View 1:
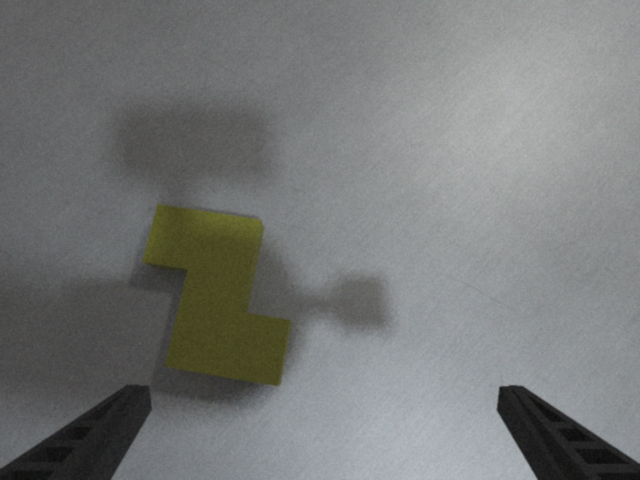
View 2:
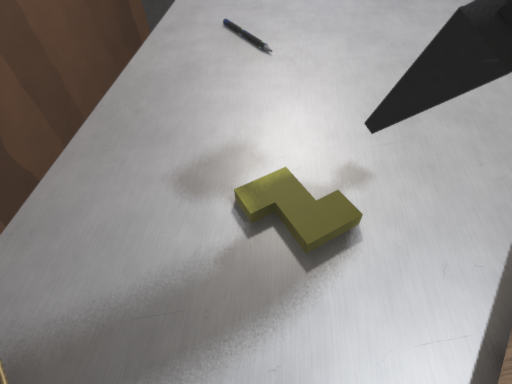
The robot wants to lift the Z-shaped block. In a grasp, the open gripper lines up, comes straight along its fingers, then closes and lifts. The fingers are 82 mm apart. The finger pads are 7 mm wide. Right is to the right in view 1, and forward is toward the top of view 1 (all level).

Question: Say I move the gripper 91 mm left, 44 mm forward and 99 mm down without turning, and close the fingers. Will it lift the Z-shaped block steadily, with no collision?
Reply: No
